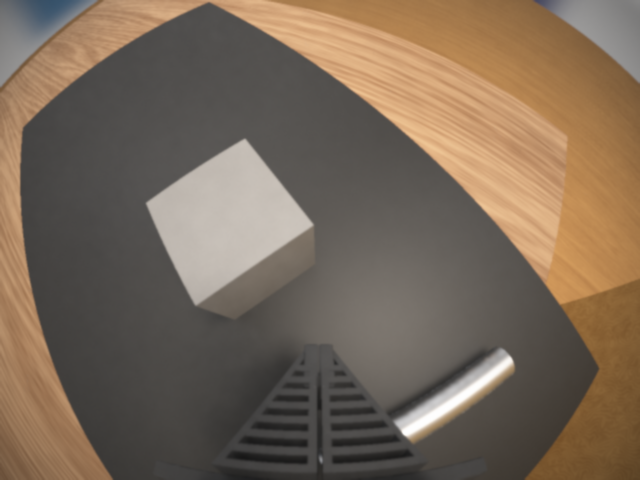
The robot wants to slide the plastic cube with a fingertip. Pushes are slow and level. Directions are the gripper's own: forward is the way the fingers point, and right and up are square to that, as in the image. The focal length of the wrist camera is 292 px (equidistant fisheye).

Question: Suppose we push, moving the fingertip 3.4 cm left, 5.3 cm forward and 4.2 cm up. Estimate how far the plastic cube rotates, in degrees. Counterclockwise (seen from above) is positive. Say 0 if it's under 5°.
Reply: 21

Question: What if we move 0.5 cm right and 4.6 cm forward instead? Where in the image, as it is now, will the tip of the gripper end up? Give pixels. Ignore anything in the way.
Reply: (327, 286)

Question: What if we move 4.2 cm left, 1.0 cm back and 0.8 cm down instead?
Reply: (218, 384)

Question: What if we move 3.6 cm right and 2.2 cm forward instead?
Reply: (394, 318)

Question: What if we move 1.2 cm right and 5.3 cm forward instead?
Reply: (340, 278)

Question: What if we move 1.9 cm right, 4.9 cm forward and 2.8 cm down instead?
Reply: (350, 318)

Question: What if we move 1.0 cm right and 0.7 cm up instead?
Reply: (343, 348)

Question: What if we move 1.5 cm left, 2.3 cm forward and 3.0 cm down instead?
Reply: (290, 356)
